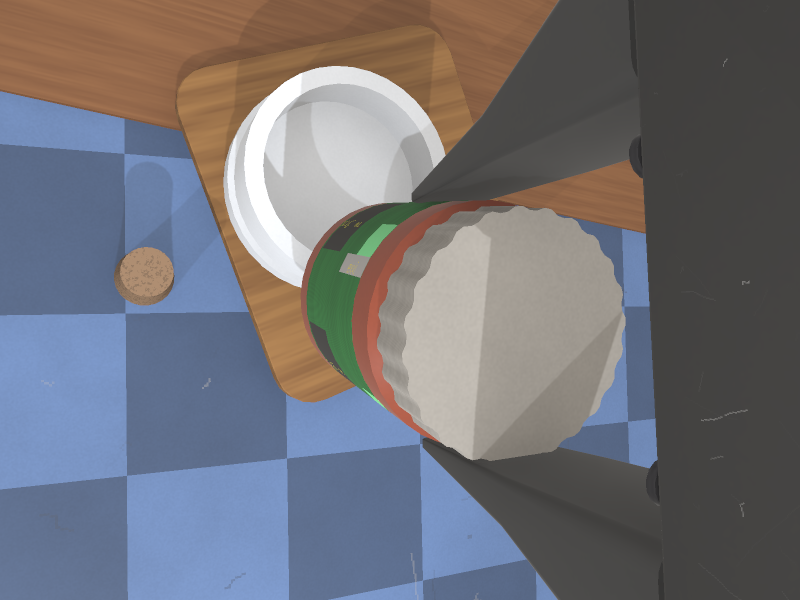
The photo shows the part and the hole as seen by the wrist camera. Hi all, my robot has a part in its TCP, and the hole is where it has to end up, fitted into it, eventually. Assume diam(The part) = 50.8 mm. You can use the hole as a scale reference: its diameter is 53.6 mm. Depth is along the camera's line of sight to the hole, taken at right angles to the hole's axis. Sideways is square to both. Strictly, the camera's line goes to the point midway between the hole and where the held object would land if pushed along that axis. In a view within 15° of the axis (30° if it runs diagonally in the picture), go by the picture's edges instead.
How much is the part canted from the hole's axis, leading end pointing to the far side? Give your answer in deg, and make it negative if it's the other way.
3.9
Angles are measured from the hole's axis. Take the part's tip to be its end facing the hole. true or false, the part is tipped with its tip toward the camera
false
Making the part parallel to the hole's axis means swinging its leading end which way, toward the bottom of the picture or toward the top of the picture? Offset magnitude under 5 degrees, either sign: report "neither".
Down
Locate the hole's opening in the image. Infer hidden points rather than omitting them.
[353, 173]
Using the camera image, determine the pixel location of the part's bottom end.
[387, 294]
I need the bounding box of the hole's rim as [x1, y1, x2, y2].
[263, 84, 434, 263]
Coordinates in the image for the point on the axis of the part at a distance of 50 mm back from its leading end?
[476, 323]
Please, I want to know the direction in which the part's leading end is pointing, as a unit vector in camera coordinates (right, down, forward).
[-0.39, -0.13, 0.91]
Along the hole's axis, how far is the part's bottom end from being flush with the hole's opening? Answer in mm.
12.4 mm
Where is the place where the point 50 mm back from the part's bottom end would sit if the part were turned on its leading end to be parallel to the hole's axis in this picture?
[479, 283]
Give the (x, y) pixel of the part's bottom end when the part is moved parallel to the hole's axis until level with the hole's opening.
[371, 296]
